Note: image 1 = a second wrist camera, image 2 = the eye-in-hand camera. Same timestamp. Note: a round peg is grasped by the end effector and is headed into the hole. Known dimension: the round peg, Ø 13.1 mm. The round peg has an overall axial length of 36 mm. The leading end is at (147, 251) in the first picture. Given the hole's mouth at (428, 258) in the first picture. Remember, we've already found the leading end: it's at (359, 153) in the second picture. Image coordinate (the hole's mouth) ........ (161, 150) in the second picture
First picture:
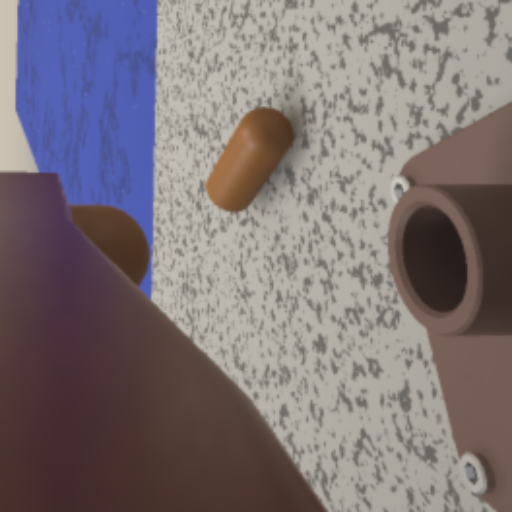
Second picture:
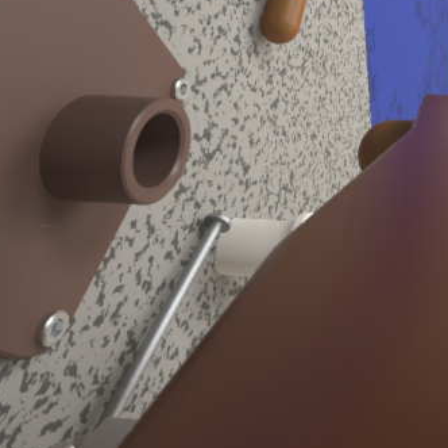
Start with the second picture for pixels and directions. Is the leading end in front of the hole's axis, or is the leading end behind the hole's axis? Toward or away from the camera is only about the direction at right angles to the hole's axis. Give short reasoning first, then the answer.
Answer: The second picture: leading end at (359, 153), hole at (161, 150)
The first picture: leading end at (147, 251), hole at (428, 258)
Let g be the gap along the axis, d the offset away from the second picture's camera, and s the offset downward in the second picture
s ≈ -1.2 mm
In the second picture it looks 33.7 mm out along the axis: 0.84 g + 0.54 d = 33.7
In the first picture it looks -1.1 mm across the axis (down is positive): -0.8 d - 0.6 s = -1.1
Solving: g = 38.7 mm, d = 2.3 mm
Final answer: behind
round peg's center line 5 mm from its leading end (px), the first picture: (111, 252)
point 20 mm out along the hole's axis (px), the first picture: (287, 259)
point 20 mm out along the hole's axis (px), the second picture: (260, 155)
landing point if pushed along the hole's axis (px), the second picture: (169, 144)
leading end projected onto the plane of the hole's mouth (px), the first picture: (417, 250)
